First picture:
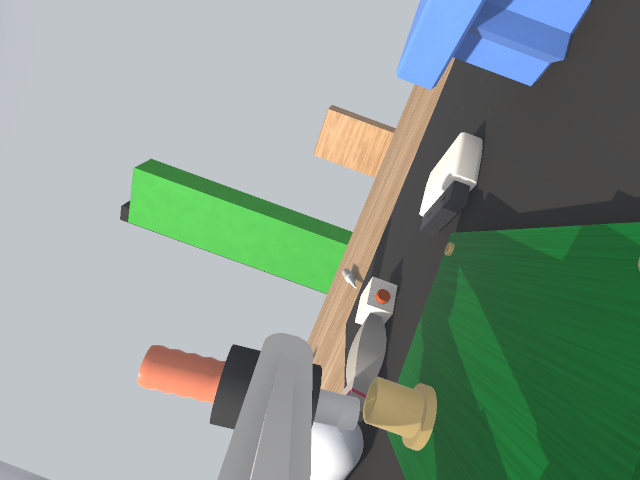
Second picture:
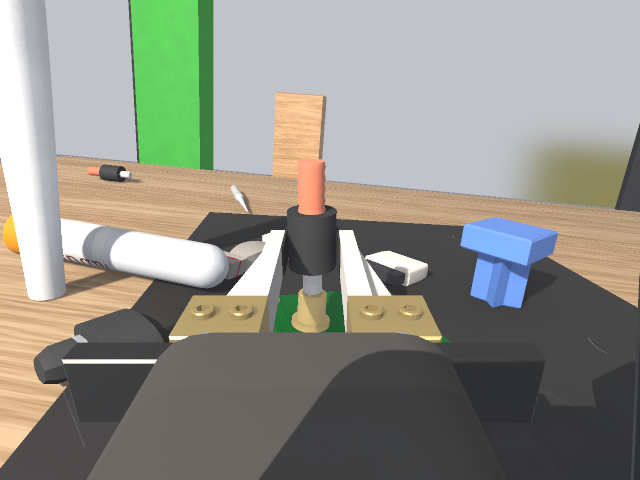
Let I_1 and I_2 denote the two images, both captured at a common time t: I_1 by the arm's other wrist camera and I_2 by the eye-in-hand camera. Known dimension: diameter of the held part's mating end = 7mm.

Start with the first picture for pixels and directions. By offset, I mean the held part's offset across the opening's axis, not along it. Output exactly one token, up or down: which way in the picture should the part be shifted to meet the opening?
up
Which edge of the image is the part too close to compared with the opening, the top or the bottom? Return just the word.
bottom
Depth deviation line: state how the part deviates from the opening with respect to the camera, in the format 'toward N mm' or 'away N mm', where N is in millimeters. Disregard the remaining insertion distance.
toward 5.0 mm
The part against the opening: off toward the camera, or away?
toward the camera
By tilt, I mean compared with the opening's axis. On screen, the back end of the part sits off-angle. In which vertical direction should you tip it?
Up
